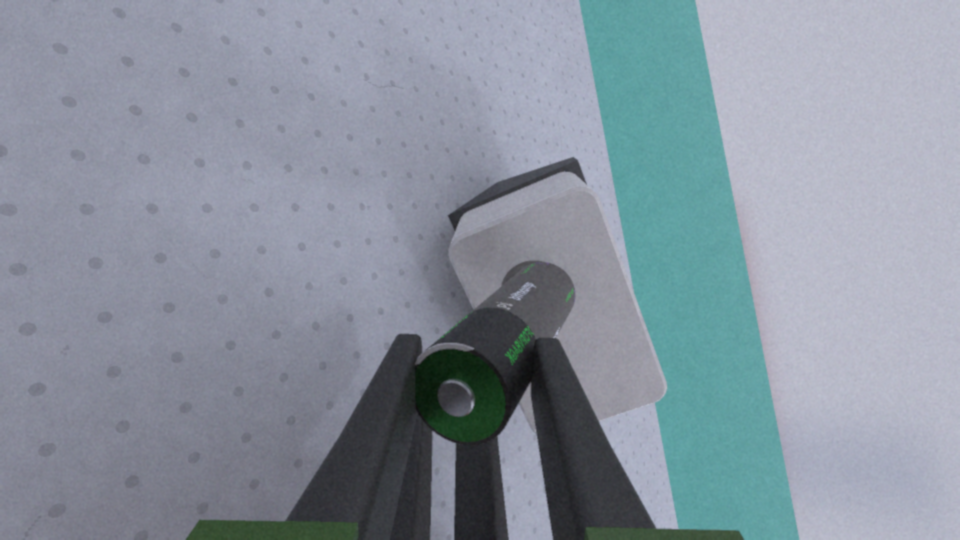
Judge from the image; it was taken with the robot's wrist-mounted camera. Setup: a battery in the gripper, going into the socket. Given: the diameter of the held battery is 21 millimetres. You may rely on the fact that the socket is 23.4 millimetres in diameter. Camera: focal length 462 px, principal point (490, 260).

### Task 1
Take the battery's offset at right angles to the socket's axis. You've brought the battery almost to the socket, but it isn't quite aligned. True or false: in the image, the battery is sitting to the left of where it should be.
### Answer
False
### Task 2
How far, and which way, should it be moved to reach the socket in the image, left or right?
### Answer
3.3 mm left
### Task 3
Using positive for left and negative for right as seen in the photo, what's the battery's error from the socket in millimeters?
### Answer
-3.3 mm
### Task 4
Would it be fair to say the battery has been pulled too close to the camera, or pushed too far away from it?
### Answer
pulled
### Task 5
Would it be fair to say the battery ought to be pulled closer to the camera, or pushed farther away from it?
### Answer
pushed
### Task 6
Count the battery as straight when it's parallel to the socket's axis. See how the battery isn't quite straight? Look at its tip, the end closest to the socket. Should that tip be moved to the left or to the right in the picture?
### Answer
Left
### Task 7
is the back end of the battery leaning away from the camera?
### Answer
no
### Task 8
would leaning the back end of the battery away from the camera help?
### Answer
yes
